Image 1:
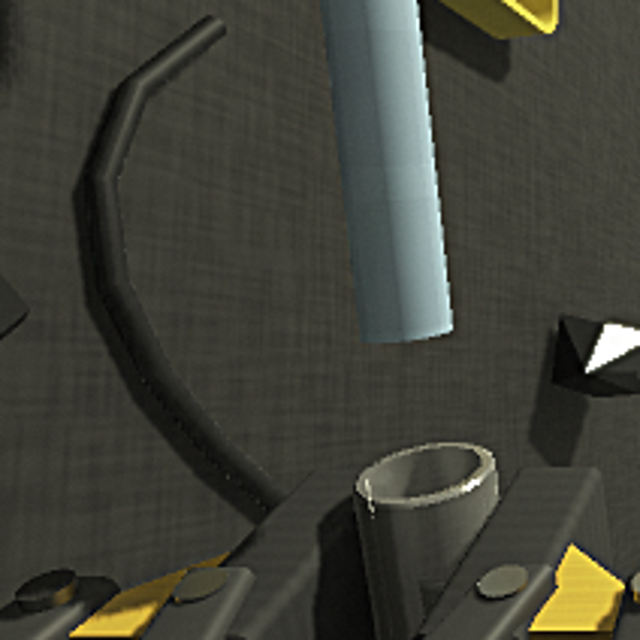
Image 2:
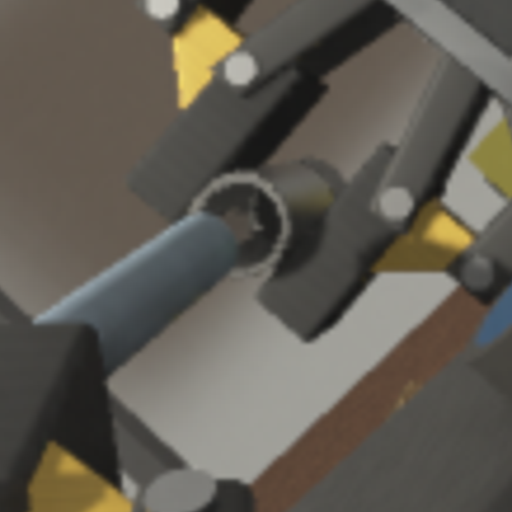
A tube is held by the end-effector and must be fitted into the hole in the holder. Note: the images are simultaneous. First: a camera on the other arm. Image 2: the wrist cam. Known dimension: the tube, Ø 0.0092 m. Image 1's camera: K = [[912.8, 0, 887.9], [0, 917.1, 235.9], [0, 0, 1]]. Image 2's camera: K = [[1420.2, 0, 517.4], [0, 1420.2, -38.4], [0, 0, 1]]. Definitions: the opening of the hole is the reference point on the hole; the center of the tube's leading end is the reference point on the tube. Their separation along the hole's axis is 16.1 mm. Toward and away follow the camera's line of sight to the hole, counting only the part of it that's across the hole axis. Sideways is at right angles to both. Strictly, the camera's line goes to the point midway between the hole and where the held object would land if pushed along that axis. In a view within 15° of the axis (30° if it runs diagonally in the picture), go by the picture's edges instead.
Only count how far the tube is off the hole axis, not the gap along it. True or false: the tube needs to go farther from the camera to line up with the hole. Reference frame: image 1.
False
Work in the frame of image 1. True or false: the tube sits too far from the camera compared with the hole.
True
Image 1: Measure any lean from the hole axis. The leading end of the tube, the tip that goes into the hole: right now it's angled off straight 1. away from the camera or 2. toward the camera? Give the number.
2
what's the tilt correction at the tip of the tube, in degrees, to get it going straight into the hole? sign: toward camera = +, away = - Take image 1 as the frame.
-9°
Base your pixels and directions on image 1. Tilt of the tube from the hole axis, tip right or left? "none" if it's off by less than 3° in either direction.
none
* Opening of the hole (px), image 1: (425, 471)
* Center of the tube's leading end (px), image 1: (407, 334)
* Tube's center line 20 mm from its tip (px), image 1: (386, 153)
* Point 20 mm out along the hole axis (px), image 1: (401, 304)
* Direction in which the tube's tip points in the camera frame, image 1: [0.06, 0.99, 0.11]
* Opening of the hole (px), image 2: (239, 225)
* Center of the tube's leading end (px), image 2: (202, 249)
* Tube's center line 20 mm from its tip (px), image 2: (143, 294)
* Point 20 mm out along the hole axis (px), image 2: (198, 241)
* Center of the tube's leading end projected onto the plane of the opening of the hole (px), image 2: (235, 236)
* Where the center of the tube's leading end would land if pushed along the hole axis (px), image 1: (426, 464)
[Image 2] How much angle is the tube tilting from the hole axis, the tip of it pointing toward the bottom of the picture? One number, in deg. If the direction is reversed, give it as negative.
-7
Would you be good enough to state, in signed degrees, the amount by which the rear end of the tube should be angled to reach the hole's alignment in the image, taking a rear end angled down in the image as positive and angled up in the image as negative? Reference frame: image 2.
-7°
